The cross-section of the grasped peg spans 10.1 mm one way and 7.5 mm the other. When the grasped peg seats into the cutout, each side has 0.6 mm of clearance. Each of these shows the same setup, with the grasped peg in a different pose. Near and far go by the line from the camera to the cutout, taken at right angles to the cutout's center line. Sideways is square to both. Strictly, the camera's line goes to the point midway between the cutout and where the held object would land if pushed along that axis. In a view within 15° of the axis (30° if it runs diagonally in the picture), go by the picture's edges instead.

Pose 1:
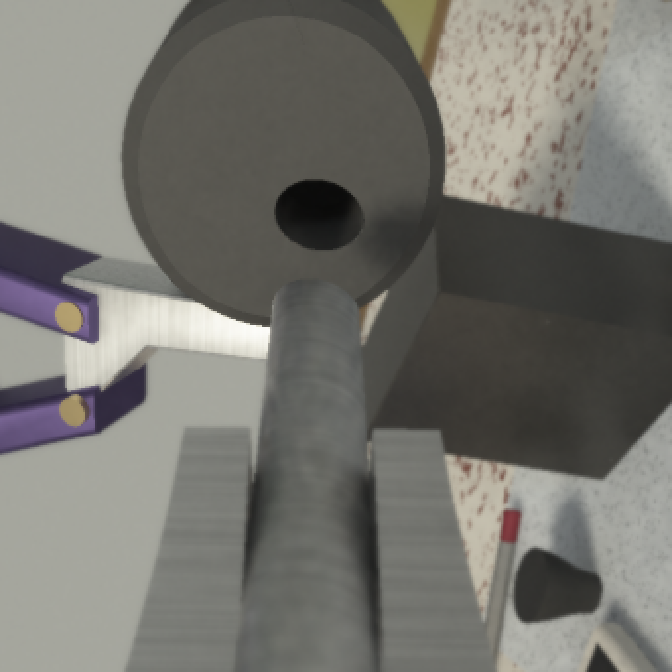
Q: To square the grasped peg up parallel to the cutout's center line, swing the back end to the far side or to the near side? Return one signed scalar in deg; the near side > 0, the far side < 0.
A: 1

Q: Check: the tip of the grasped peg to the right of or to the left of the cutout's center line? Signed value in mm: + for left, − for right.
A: 1

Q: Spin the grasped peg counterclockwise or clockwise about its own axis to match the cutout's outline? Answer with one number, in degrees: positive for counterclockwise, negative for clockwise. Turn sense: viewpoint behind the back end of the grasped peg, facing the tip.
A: 3
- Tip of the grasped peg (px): (316, 311)
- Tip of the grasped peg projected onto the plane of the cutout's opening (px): (313, 253)

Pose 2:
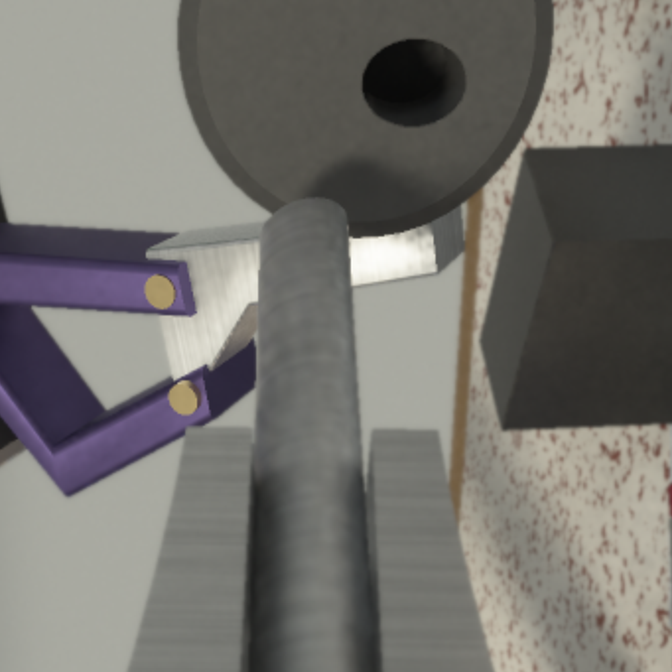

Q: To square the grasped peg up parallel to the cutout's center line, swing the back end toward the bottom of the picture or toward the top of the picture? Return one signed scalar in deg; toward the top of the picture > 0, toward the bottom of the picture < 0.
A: 20

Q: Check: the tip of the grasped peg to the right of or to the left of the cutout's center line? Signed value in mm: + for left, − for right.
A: 12

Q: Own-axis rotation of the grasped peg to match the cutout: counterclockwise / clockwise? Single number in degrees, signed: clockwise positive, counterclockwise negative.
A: 30
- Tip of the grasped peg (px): (303, 232)
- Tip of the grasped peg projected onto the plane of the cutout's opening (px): (303, 212)

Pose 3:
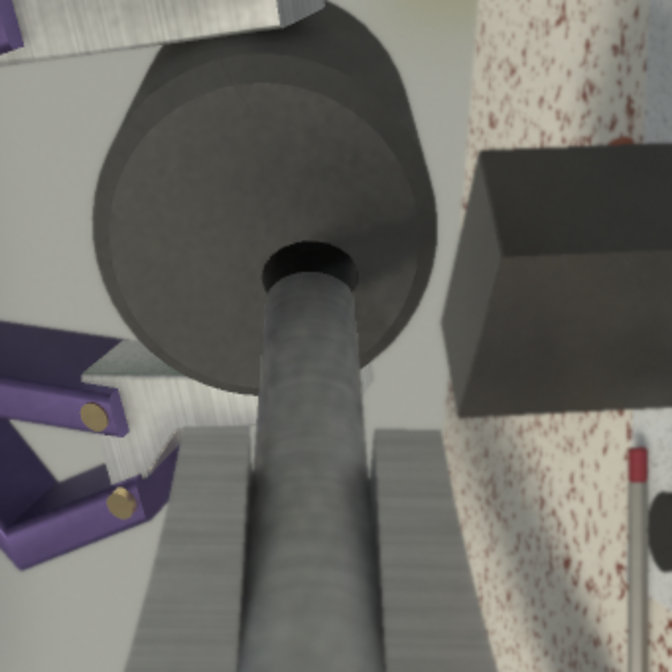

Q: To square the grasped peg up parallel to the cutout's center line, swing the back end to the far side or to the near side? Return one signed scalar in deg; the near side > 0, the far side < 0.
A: 0

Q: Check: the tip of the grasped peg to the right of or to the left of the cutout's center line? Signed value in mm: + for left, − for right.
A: 0

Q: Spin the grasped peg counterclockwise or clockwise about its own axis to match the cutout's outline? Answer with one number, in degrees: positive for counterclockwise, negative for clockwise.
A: 0
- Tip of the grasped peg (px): (310, 303)
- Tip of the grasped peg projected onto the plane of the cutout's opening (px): (310, 277)

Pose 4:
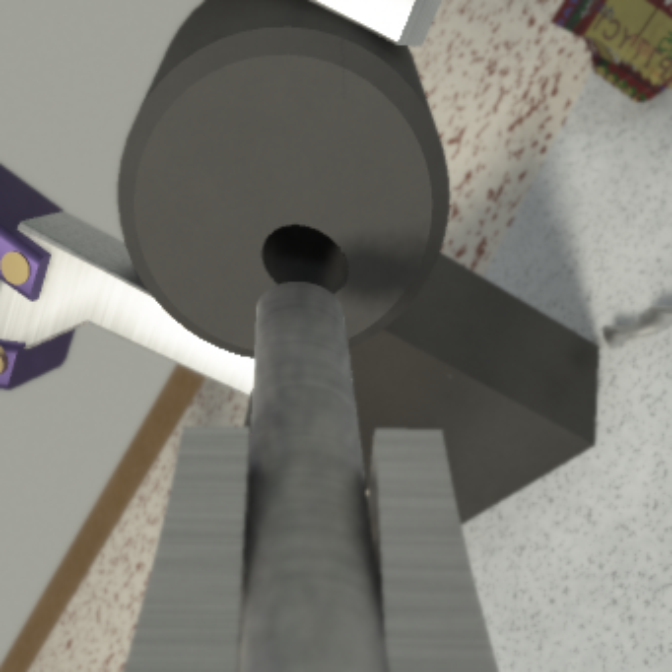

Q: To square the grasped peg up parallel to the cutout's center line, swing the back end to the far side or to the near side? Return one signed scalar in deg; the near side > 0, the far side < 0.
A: -2

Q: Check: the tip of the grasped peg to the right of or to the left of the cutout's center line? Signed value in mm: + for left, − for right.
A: 1

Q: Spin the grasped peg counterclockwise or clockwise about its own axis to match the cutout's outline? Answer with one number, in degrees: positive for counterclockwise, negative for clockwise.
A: -23
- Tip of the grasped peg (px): (300, 313)
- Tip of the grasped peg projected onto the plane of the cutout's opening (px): (300, 263)

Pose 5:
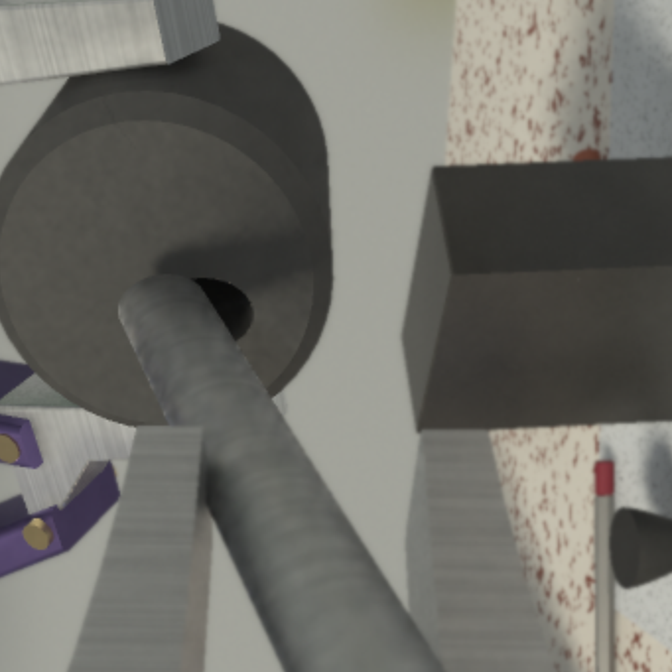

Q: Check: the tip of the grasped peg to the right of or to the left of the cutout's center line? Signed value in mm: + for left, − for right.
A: 5

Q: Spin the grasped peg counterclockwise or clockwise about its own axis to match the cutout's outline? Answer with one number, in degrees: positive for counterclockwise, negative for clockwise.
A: 0
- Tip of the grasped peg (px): (162, 306)
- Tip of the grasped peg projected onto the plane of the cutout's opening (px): (167, 289)

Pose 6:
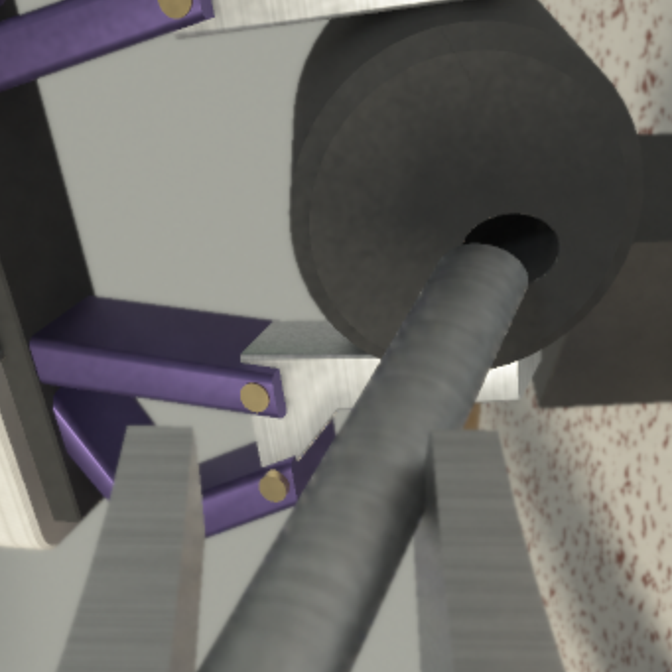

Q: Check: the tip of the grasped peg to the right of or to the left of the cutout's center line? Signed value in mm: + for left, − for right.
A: 4

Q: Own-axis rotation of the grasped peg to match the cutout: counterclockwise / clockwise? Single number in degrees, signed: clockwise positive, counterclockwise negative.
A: 0
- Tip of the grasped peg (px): (482, 276)
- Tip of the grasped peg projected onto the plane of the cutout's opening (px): (470, 241)

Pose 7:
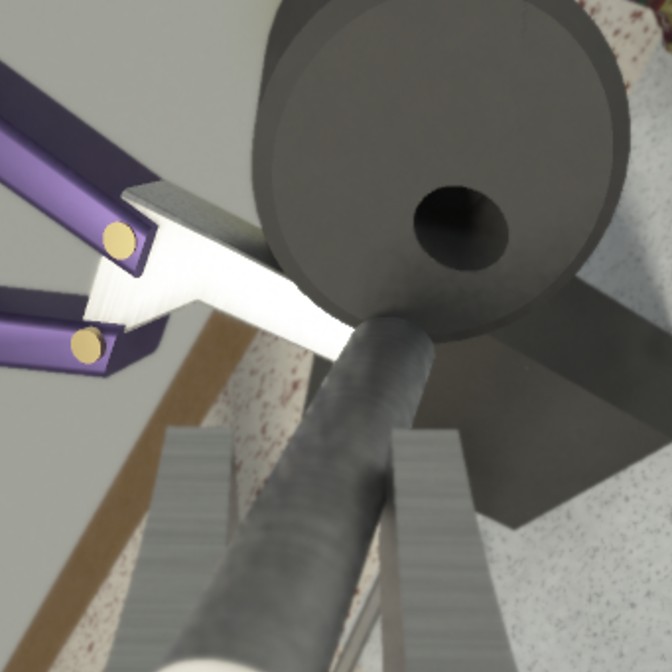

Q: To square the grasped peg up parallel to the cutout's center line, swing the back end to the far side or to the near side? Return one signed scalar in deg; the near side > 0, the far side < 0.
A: -11

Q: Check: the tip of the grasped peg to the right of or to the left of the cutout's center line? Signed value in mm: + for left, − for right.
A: 10

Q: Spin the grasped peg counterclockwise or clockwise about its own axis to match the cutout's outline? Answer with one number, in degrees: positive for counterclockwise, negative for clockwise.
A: -27
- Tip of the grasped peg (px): (391, 349)
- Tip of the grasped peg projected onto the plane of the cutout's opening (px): (389, 336)

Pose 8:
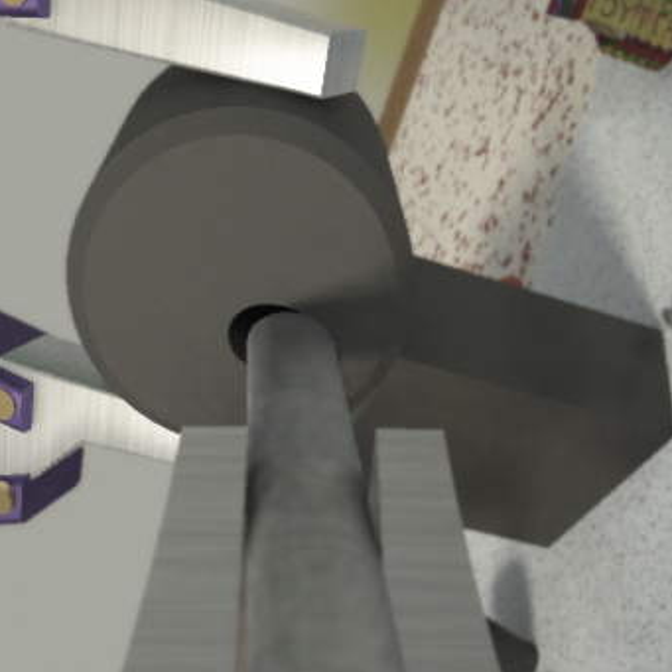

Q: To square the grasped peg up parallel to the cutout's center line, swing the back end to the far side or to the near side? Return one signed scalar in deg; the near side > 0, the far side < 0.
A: -6

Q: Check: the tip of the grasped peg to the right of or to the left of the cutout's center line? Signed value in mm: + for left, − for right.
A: -2

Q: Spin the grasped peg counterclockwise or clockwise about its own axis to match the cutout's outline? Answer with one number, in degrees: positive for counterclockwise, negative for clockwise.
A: -9
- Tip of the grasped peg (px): (290, 344)
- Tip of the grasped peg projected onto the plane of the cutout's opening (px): (290, 335)
